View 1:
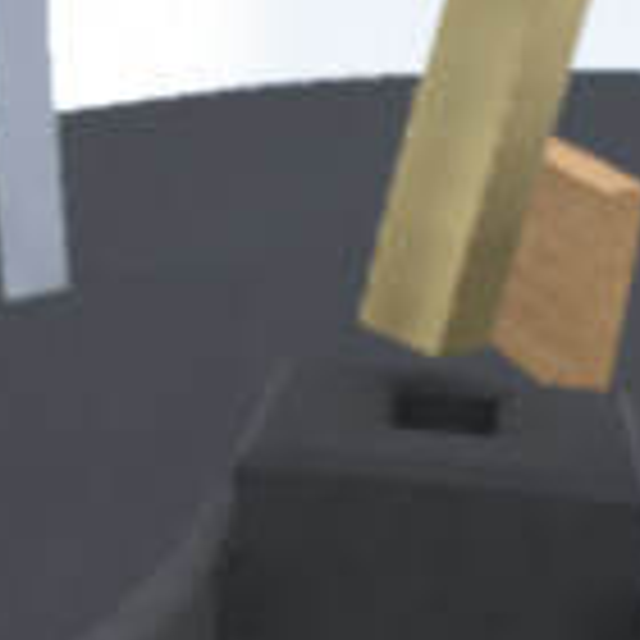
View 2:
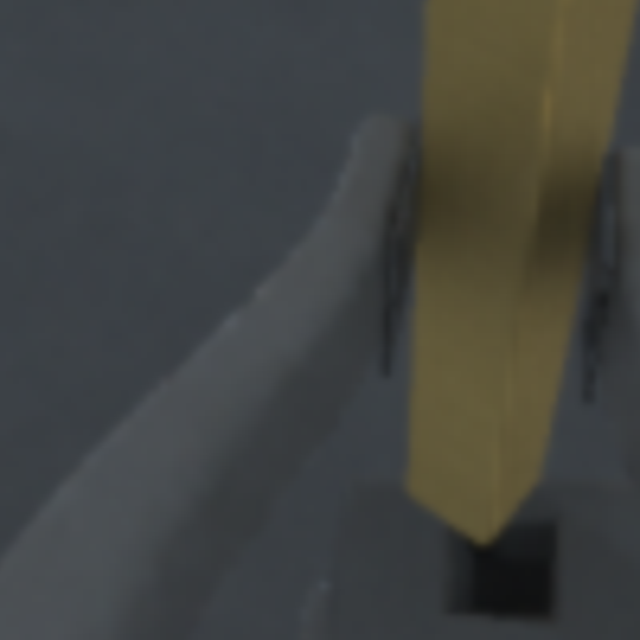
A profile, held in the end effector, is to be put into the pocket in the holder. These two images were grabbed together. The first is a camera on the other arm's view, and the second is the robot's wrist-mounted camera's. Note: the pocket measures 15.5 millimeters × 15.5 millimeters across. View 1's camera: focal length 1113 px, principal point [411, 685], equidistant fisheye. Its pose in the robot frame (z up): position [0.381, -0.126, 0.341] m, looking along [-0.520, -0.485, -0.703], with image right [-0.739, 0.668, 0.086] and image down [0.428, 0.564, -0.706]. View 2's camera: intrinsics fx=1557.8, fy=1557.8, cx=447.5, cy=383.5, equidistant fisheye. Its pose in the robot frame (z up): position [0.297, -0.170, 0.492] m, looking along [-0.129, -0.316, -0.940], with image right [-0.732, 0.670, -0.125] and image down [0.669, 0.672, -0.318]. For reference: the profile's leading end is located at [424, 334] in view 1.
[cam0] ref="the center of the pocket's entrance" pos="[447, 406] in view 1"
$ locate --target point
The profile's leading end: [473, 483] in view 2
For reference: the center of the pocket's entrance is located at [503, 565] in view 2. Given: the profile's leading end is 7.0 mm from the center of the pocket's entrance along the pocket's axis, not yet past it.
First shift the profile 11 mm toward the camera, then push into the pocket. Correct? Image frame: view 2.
Not yet. Swing the profile's back end 11° left, pivoting on its tip. Twist it 31° counterclockwise, as seen from its back end. Then make that move, and push it straight in.

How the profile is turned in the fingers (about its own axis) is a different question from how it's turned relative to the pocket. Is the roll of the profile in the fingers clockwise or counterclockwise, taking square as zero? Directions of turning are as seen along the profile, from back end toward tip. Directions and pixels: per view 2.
clockwise

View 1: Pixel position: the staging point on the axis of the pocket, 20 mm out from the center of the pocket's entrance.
[459, 274]

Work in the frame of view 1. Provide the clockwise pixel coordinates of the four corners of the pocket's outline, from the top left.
[397, 381], [500, 391], [501, 434], [388, 423]

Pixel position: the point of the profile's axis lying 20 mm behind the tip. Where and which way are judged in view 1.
[459, 207]

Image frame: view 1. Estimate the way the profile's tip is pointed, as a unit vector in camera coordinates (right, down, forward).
[-0.25, 0.80, 0.54]

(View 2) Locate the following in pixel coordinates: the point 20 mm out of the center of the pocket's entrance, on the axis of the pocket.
[487, 519]

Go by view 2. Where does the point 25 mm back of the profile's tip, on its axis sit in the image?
[483, 404]

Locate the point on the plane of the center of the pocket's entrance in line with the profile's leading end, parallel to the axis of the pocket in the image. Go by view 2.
[479, 500]

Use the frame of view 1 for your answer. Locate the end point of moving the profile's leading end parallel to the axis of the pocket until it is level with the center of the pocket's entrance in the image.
[420, 376]
